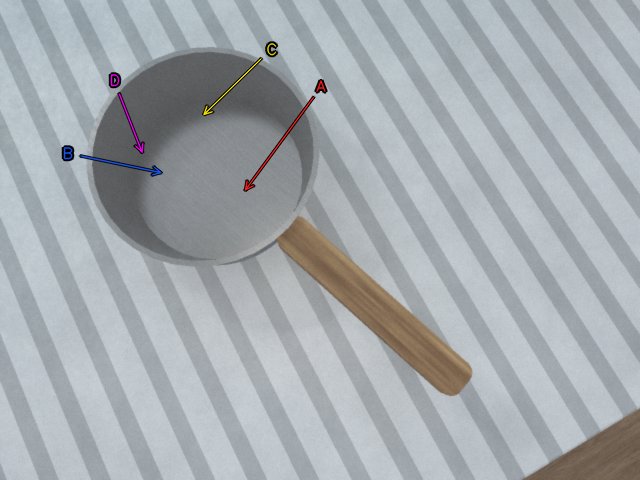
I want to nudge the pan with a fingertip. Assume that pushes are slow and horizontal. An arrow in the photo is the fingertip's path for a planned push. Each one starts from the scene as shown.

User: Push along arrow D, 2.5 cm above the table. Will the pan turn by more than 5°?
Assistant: Yes.

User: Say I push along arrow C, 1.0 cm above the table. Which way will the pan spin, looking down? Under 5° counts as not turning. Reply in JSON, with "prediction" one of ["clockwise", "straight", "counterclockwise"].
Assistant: {"prediction": "counterclockwise"}
